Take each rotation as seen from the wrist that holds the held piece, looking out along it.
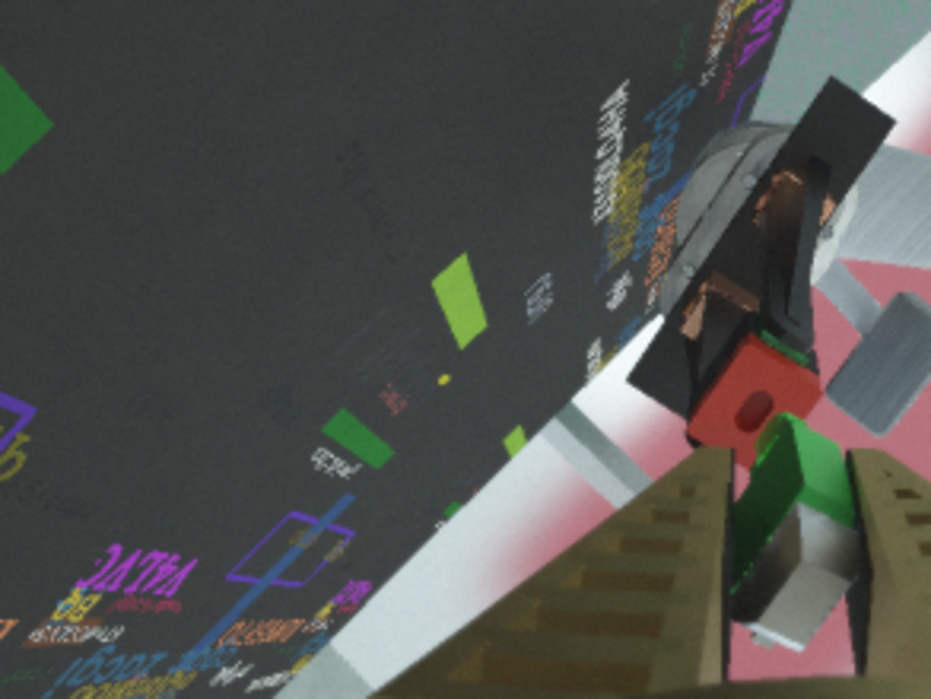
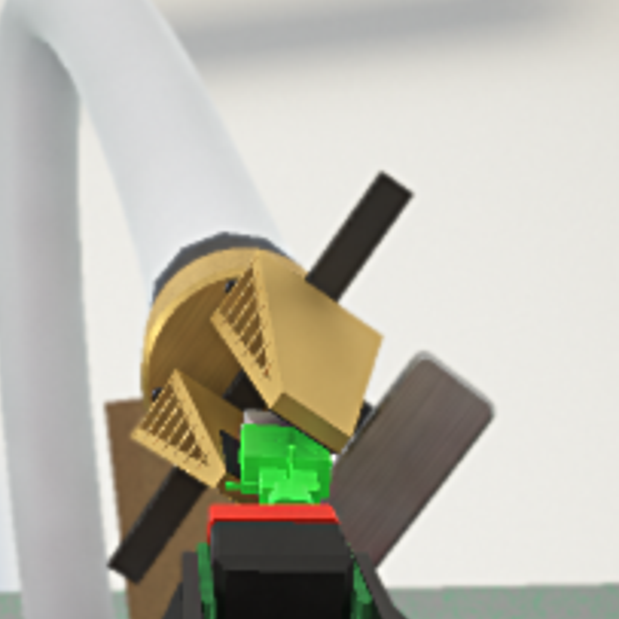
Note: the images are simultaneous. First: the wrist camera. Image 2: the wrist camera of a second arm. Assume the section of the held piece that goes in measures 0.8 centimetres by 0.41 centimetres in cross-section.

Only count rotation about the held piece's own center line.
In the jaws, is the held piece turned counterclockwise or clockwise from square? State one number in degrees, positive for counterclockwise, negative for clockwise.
-30
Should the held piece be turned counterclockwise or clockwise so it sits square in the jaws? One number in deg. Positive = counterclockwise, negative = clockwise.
30
